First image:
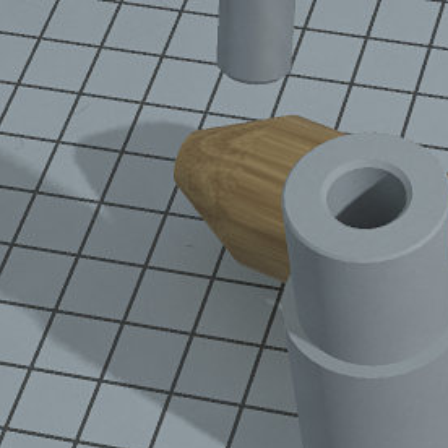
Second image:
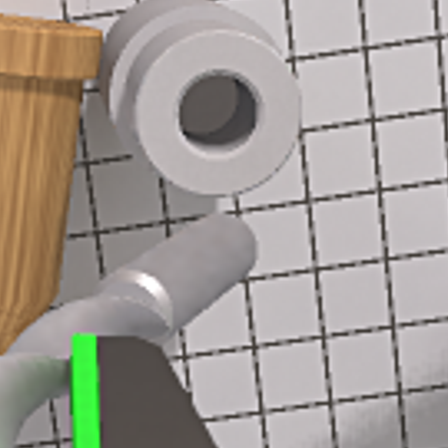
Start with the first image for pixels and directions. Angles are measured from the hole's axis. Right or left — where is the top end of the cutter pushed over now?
It is pushed over to the right.
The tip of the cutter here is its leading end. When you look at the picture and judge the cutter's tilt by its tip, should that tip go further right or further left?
The tip should go further right.
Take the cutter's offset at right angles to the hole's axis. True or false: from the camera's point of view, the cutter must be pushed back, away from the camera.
False
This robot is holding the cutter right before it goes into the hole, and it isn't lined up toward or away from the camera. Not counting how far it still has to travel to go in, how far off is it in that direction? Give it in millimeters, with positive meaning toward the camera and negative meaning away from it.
-7.5 mm
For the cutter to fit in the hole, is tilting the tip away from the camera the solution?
Yes
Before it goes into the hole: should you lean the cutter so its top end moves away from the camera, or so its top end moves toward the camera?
toward
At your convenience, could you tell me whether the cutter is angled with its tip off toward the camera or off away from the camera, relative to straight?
Toward
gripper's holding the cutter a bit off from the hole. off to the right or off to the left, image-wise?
to the left
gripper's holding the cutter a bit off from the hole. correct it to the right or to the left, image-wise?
to the right
